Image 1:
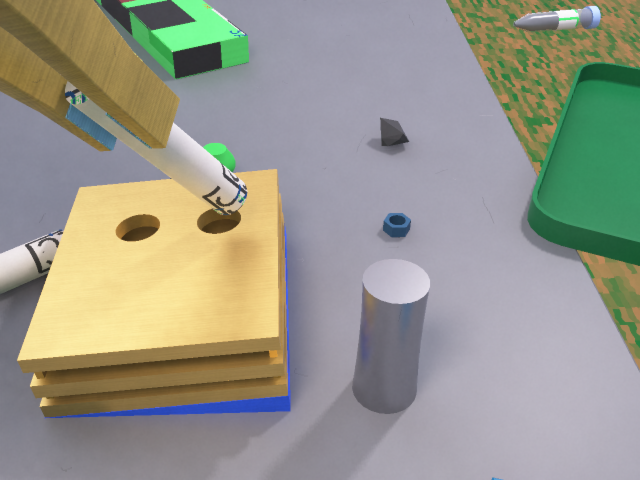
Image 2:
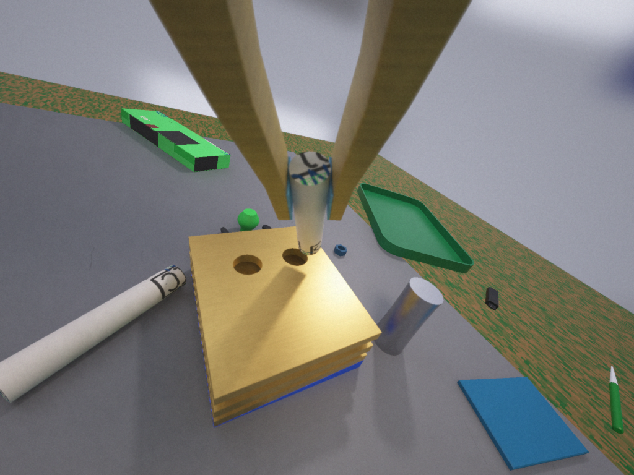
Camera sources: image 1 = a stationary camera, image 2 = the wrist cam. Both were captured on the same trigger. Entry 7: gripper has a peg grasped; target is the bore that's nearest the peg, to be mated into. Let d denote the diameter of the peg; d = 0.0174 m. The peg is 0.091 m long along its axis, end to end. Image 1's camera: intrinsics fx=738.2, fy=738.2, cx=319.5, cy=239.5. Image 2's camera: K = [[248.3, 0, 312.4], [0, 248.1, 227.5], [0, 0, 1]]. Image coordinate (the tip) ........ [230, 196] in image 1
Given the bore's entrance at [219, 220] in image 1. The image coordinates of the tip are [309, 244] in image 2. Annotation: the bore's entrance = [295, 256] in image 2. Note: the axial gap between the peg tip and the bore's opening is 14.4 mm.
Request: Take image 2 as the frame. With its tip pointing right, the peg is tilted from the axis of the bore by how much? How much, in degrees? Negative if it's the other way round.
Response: 6

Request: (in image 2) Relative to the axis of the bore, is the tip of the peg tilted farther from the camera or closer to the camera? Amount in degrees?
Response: 33° farther

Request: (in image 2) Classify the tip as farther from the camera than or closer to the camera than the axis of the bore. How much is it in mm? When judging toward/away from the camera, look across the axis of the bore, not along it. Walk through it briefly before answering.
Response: Image 2: tip at [309, 244], bore at [295, 256]
Image 1: tip at [230, 196], bore at [219, 220]
Let g be the gap along the axis, d the offset away from image 2's camera, and s the offset to the right in image 2
s ≈ 8.1 mm
In image 2 it looks 11.5 mm out along the axis: 0.75 g + 0.66 d - 0.02 s = 11.5
In image 1 it looks 6.7 mm across the axis (right is positive): 0.7 d + 0.72 s = 6.7
Solving: g = 14.5 mm, d = 1.2 mm
Final answer: 1.2 mm farther
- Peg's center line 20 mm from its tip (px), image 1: [204, 176]
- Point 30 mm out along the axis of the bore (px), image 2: [303, 225]
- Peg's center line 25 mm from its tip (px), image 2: [309, 230]
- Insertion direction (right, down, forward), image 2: [-0.22, 0.80, 0.55]
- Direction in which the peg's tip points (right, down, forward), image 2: [-0.01, 0.41, 0.91]
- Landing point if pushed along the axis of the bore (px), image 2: [305, 258]
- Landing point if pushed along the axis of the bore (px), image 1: [235, 223]
